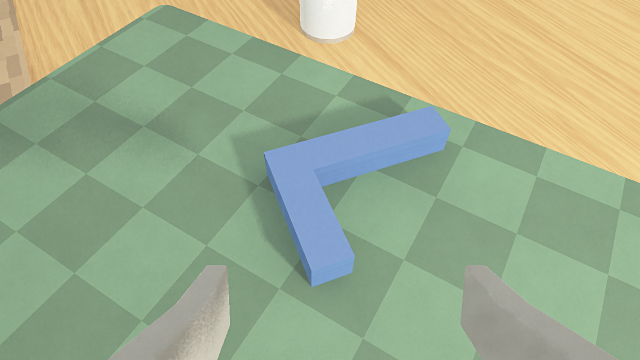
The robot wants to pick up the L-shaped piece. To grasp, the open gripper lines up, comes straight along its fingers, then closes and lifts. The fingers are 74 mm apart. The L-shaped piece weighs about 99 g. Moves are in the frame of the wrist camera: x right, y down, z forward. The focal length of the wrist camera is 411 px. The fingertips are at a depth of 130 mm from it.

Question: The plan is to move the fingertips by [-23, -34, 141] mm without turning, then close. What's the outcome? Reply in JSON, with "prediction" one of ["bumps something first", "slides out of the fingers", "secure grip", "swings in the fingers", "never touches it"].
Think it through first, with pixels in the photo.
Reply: Open fingertips: [241, 183] and [353, 184]
Their height above the table: 12 mm
Way in: clear.
The fingers overlap it by 28 mm from their tips.
Width at the pads: 37 mm
Once gripped, the pads press on it about 10° from head-on.
Weight: about 99 g
Center of mass: [344, 173]
The pads can hold that.
Answer: {"prediction": "secure grip"}

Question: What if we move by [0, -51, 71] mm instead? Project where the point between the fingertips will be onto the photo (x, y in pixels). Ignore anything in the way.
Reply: [336, 150]

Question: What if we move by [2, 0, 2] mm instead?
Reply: [352, 295]

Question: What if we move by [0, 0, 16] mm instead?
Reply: [343, 283]

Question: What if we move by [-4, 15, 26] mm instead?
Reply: [332, 316]

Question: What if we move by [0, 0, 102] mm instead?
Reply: [334, 245]

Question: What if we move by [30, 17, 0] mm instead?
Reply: [442, 349]

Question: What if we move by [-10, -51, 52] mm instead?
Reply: [317, 148]
